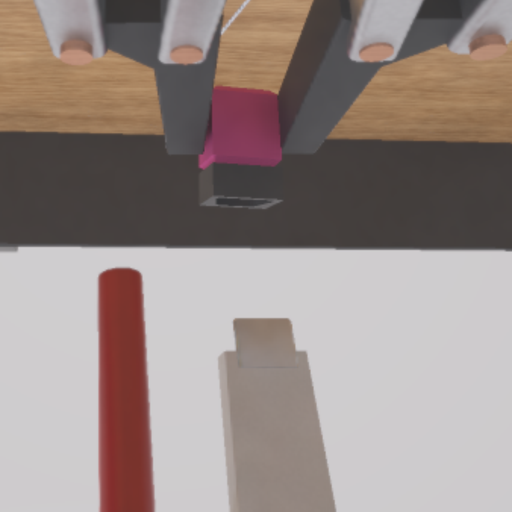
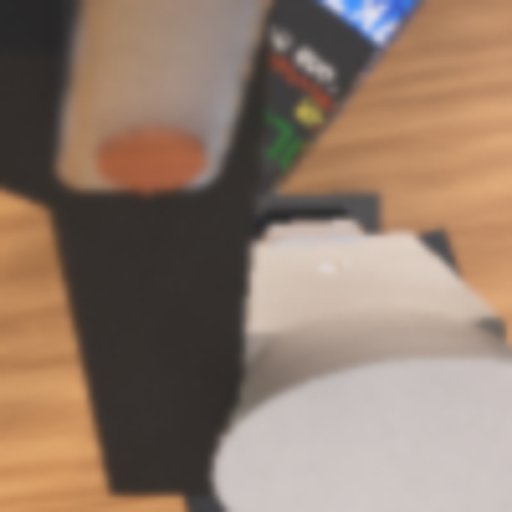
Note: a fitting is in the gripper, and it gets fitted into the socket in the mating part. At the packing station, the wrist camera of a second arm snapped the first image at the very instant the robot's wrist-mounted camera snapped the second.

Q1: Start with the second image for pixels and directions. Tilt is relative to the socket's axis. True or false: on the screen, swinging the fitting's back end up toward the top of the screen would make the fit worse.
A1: False
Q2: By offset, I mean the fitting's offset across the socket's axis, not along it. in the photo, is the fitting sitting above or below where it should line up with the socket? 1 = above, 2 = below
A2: 2
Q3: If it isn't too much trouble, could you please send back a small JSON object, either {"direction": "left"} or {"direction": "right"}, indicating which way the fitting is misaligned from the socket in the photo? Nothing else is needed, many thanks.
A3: {"direction": "left"}
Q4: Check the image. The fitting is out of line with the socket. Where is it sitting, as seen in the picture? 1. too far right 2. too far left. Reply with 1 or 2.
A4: 2
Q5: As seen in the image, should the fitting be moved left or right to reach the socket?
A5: Right
